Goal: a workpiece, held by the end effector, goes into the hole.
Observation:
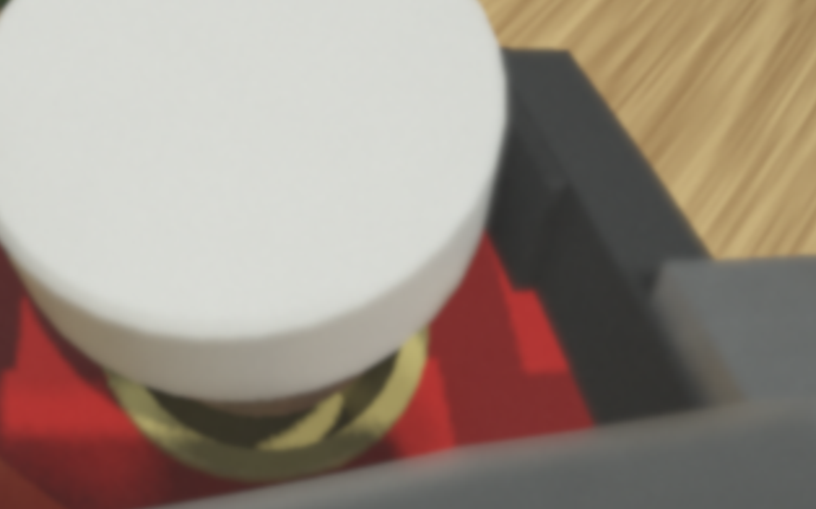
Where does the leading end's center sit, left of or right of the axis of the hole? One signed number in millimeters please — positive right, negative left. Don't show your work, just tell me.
-0.3

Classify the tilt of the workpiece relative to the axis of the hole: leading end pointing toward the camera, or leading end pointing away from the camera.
away

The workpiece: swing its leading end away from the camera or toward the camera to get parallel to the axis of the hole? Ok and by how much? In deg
toward, 4°

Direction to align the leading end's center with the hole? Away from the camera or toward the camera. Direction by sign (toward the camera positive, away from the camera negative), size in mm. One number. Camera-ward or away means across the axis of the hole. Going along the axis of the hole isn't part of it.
1.1

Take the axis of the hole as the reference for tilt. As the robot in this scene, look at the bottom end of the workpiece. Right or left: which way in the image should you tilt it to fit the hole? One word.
left

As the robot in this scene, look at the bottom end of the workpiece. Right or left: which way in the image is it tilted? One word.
right

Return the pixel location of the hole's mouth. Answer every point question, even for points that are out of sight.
x=264, y=317

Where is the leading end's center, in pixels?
x=265, y=294

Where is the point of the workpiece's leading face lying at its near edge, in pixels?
x=248, y=415

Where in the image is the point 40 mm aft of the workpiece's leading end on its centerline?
x=232, y=104

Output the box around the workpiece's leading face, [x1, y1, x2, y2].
[139, 184, 392, 415]

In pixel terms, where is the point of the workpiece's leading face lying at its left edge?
x=141, y=283

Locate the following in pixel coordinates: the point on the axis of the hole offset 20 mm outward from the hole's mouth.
x=276, y=233

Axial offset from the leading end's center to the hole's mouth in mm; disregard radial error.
4.0 mm

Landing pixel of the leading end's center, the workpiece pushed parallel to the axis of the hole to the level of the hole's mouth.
x=263, y=309
